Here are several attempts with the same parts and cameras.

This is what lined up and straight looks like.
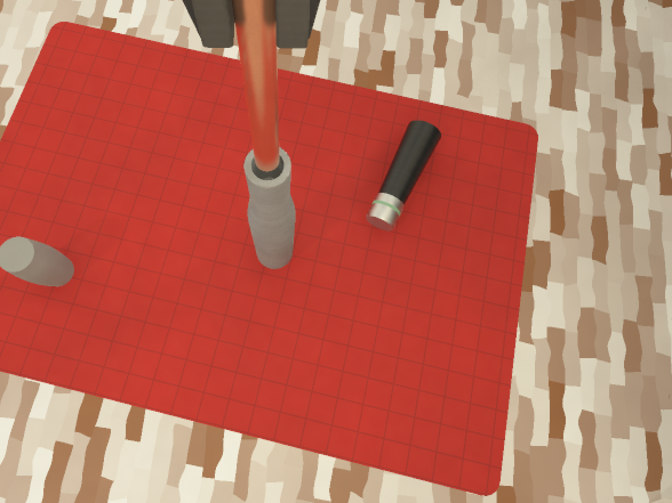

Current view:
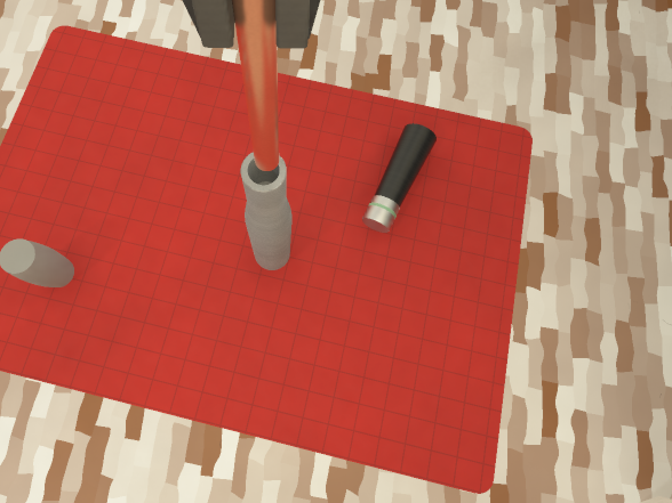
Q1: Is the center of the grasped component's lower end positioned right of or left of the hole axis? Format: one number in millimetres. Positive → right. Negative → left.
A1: 2

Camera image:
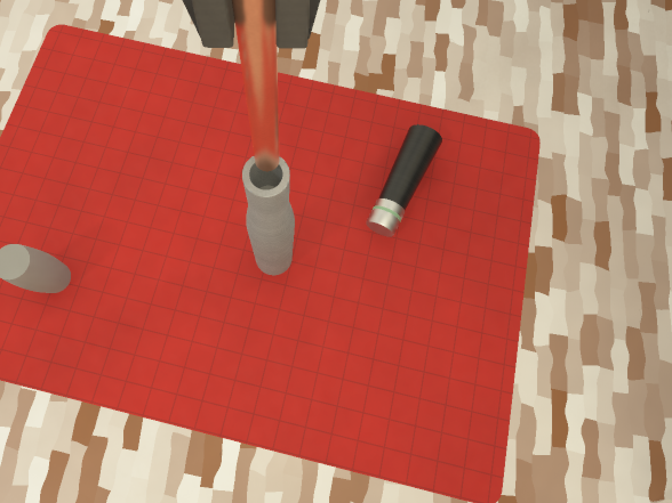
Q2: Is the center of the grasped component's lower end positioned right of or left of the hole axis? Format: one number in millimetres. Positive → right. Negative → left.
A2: 1

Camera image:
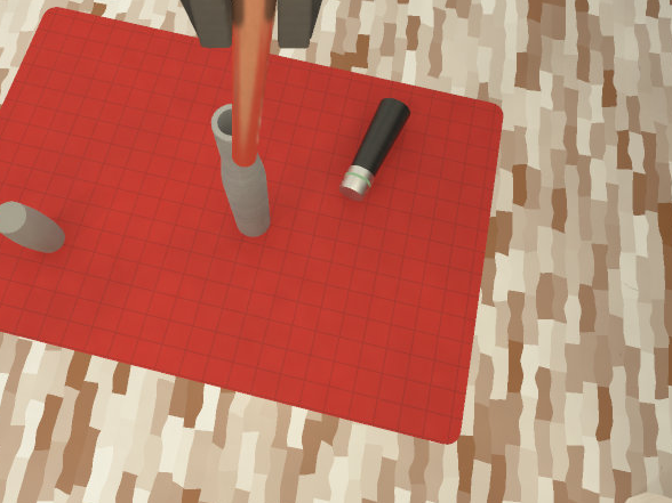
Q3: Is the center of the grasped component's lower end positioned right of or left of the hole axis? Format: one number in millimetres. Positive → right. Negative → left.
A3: 2

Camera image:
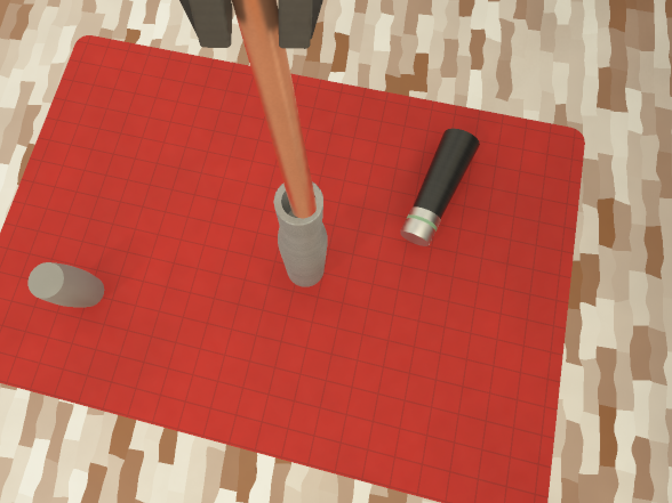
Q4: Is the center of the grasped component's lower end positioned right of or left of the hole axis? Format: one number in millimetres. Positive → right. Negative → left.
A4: 2
